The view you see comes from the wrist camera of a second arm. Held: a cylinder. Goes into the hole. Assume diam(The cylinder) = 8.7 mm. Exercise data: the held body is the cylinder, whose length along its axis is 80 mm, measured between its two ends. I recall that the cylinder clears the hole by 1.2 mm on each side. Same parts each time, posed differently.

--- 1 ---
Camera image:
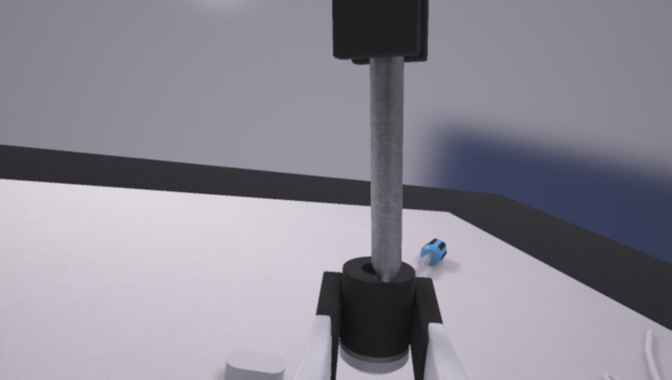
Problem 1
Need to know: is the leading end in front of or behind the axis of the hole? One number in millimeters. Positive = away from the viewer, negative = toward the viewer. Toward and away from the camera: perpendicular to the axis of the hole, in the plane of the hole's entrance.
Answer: -10.7

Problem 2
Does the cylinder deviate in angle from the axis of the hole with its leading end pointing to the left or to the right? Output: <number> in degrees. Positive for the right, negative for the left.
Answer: 3

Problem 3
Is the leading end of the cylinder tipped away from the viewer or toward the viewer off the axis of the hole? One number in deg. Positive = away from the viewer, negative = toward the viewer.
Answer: 4

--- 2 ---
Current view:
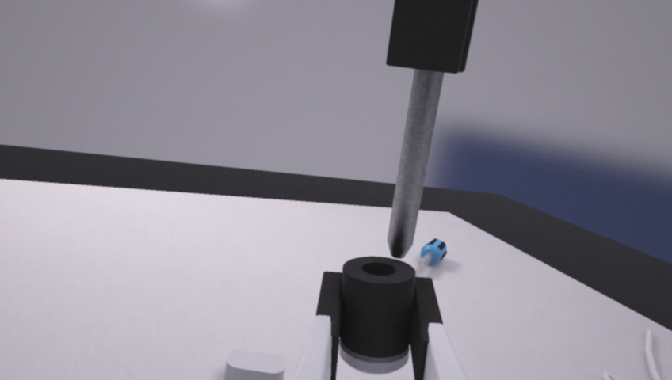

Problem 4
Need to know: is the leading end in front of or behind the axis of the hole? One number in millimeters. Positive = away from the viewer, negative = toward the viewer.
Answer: 11.5

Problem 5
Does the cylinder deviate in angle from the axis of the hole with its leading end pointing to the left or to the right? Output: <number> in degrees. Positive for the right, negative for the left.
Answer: -5

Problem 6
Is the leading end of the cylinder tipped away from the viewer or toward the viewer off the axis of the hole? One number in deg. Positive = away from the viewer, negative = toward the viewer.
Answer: 6

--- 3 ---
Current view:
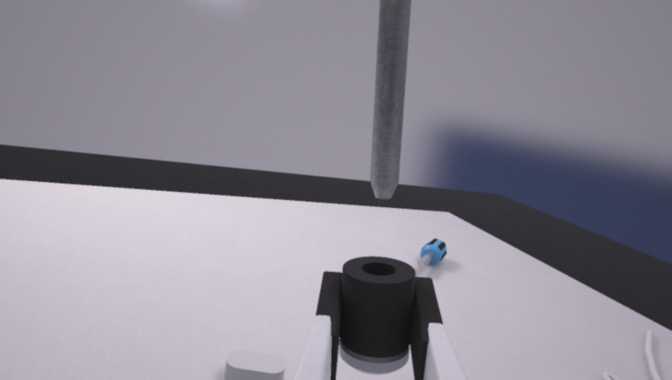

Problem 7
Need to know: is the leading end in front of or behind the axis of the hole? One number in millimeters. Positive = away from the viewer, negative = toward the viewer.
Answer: 0.0

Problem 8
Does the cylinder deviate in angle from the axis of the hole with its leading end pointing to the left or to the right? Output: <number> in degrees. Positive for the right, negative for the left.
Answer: 0

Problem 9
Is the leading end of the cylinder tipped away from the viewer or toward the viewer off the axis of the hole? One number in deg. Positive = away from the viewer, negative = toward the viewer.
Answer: 0

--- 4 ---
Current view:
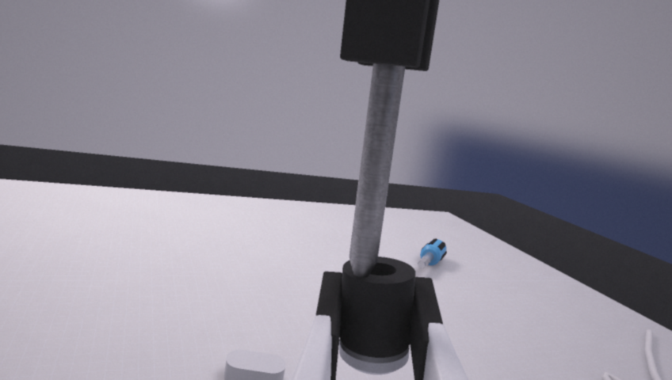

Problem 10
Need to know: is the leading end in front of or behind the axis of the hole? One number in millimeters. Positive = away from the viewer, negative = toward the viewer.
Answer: -6.3

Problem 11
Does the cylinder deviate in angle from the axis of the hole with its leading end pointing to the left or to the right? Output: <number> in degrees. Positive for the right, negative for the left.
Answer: -4

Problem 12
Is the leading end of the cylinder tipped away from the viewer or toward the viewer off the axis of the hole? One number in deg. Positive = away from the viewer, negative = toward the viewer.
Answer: 1

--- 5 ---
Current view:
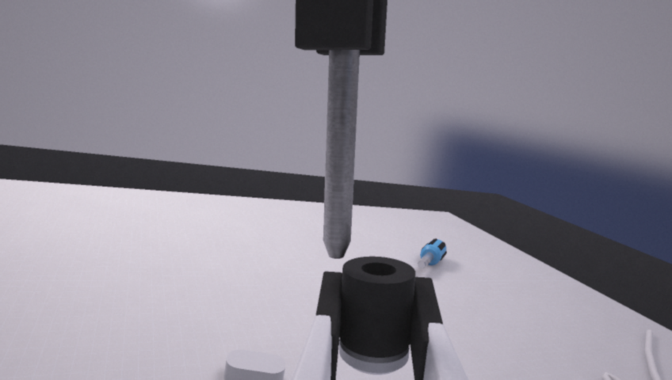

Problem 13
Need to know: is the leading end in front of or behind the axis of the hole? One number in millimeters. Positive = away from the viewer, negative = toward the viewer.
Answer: -1.8

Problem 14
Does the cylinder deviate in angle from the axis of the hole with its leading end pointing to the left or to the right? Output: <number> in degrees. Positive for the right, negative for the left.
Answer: 0

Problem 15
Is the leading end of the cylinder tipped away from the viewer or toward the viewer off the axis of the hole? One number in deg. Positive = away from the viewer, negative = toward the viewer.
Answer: 0

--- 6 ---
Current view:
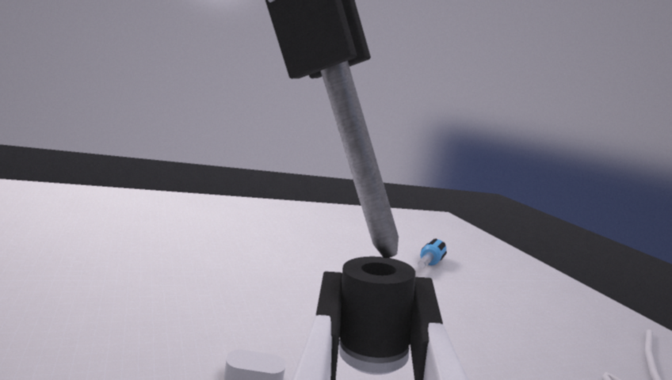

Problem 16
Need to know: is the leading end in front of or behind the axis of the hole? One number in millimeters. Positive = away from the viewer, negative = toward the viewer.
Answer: 3.5

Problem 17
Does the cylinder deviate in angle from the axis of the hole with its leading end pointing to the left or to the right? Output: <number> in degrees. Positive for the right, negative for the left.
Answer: 19

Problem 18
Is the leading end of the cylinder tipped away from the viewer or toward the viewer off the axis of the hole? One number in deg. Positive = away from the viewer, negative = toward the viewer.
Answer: -1

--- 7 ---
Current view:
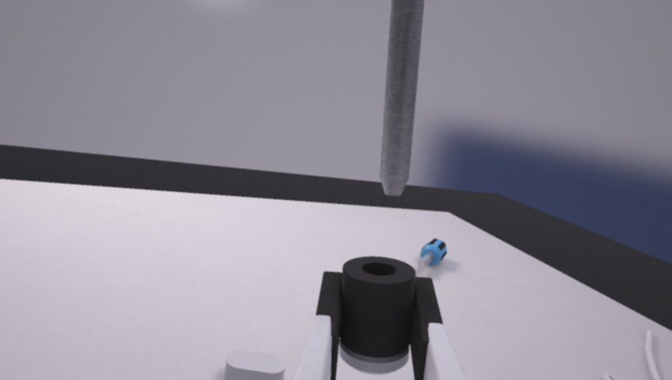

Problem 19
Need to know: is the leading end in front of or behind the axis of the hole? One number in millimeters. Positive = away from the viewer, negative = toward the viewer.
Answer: -1.7

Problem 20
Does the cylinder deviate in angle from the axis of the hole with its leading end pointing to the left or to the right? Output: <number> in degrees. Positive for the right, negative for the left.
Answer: -1

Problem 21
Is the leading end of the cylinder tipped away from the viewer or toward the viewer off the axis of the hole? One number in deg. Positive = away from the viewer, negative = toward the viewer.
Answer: 4

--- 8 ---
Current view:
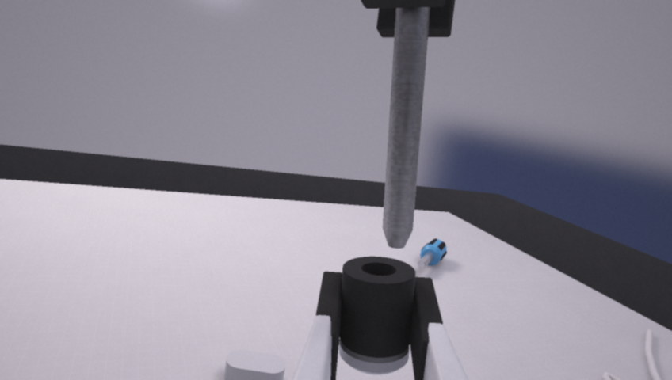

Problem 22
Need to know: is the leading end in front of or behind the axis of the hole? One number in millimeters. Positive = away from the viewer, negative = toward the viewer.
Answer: -9.0

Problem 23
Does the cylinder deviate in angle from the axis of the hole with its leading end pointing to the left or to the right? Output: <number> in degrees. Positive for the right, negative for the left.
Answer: 0

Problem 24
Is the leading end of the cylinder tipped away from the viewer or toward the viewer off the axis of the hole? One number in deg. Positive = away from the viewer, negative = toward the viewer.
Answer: 0
